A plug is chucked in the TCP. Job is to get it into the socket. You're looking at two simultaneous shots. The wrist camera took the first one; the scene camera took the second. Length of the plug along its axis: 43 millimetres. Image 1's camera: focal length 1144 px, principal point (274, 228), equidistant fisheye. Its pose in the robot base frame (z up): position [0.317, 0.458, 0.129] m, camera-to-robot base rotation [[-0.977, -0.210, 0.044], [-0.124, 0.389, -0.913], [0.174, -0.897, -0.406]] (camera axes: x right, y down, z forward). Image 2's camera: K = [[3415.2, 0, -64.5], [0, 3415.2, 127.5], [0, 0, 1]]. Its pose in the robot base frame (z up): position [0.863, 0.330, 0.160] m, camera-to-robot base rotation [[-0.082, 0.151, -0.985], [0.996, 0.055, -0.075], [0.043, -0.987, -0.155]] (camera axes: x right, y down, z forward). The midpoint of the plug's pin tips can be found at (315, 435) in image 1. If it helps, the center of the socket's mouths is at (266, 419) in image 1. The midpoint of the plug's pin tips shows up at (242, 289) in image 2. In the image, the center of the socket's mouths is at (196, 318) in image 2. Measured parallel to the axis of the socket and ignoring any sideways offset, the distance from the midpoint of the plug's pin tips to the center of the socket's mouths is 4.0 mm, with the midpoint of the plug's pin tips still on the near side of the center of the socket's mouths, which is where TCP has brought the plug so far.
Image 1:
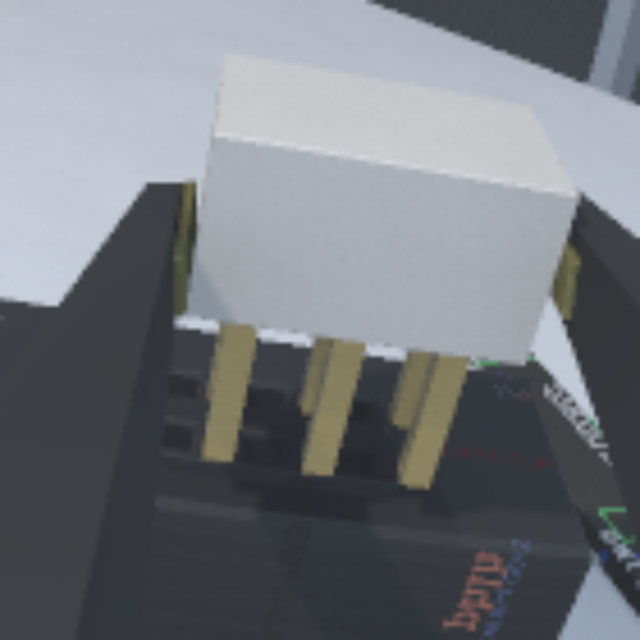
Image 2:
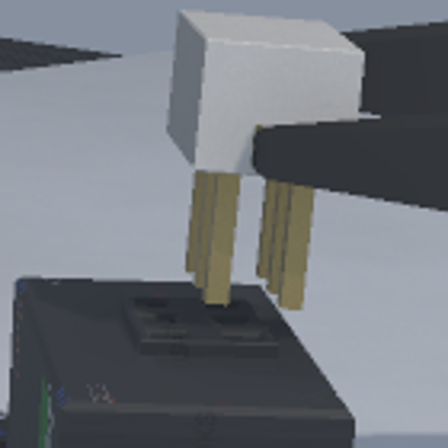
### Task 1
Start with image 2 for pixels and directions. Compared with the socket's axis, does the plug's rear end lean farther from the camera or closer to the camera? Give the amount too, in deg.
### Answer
0°
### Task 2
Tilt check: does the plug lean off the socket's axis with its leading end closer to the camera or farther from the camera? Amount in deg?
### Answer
0°
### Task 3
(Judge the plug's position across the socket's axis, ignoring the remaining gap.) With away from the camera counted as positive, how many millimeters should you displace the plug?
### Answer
-7 mm
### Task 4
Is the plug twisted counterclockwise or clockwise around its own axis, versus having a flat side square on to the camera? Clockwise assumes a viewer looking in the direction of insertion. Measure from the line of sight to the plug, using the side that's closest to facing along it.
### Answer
counterclockwise
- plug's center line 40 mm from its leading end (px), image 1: (385, 141)
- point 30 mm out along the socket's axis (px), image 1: (308, 213)
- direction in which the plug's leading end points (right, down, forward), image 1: [-0.17, 0.88, 0.45]
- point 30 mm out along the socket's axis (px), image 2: (207, 135)
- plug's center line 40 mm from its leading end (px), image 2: (267, 47)
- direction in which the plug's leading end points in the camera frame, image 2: [-0.09, 0.98, 0.15]
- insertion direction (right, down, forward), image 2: [-0.04, 0.99, 0.15]
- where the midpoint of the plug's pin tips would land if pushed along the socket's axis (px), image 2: (240, 313)
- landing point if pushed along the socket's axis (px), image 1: (309, 460)
